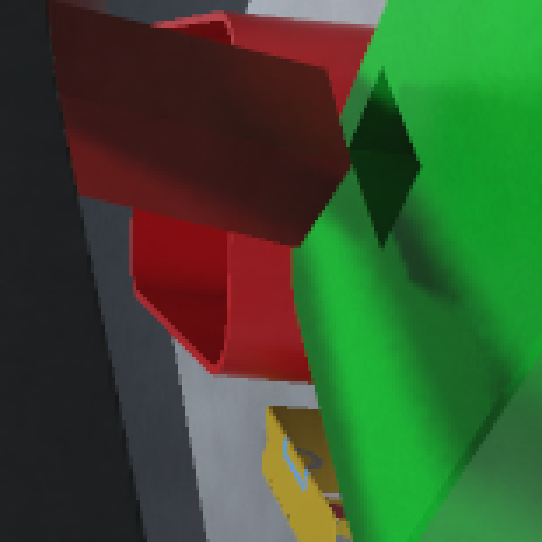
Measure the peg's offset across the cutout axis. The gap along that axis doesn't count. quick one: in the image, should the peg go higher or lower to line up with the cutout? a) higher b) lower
a
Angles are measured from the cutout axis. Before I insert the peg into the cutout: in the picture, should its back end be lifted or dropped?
Dropped
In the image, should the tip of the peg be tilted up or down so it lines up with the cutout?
up
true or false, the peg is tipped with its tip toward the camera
false
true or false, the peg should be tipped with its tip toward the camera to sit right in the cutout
true
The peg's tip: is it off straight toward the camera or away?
Away, by 4°.
